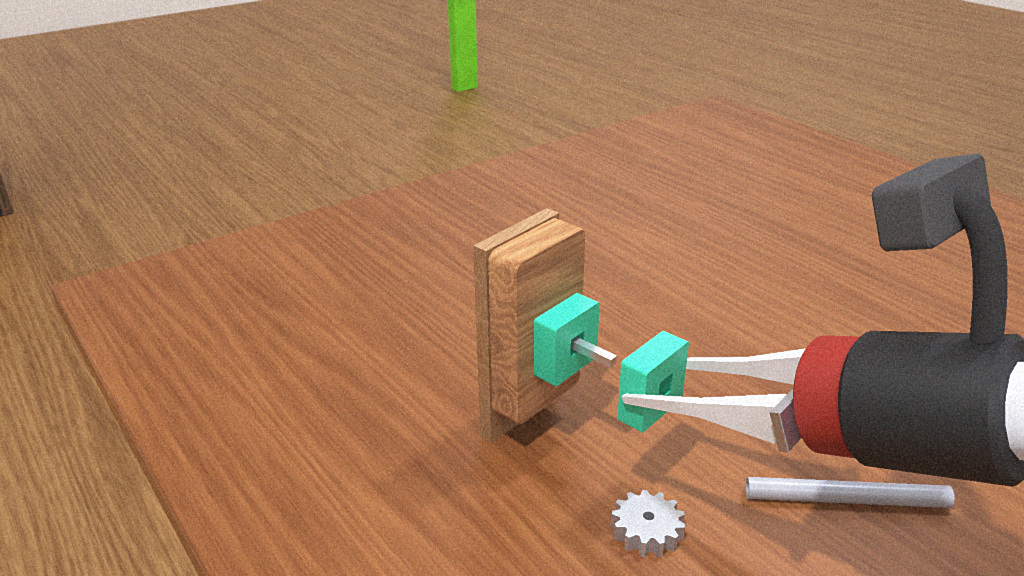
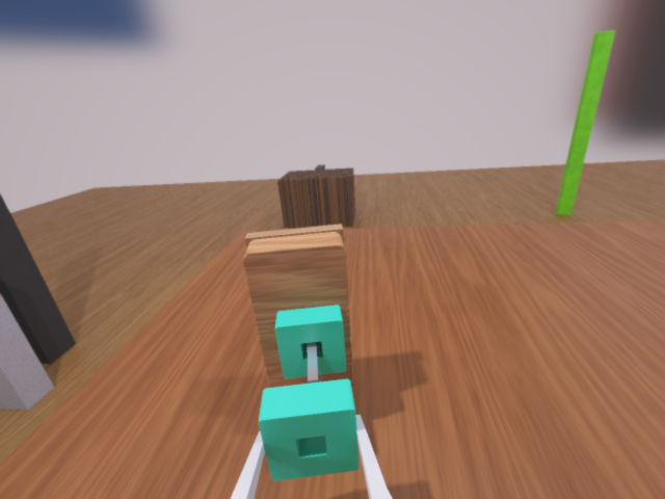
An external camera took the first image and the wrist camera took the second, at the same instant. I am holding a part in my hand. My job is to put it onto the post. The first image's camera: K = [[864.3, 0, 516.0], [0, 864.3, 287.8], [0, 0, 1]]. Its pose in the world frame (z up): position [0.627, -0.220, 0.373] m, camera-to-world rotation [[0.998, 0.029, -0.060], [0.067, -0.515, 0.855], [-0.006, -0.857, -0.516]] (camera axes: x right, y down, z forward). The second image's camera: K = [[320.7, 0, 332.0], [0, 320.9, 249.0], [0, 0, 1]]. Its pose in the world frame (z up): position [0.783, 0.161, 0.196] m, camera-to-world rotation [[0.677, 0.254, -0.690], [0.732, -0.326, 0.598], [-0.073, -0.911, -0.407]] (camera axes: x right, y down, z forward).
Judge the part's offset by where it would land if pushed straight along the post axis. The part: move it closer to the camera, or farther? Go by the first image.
Farther
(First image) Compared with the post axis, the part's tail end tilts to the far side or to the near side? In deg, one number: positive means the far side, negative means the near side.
0.0
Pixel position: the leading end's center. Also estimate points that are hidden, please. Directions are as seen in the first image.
[640, 375]
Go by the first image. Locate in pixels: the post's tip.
[613, 361]
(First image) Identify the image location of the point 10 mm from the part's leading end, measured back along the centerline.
[653, 381]
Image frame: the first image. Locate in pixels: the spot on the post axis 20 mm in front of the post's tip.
[638, 373]
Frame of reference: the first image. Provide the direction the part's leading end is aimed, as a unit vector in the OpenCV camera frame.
[-0.74, -0.34, 0.58]
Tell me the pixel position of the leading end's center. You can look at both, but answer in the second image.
[311, 414]
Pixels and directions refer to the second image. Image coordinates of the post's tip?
[313, 384]
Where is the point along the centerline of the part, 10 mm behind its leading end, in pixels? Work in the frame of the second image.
[311, 430]
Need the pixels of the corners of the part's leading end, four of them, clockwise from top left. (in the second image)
[262, 388], [350, 378], [354, 437], [275, 447]
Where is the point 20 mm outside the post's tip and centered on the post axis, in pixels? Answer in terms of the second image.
[314, 411]
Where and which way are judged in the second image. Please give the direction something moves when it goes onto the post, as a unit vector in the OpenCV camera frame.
[-0.08, -0.40, 0.91]
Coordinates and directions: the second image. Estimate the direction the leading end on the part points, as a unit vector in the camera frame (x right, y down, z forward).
[-0.08, -0.40, 0.91]
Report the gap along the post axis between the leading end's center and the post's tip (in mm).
23
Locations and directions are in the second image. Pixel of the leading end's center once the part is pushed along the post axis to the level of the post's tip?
[310, 382]
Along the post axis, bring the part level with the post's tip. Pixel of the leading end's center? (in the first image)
[612, 361]
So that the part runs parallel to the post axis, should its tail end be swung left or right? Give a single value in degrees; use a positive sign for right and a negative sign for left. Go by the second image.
0.0
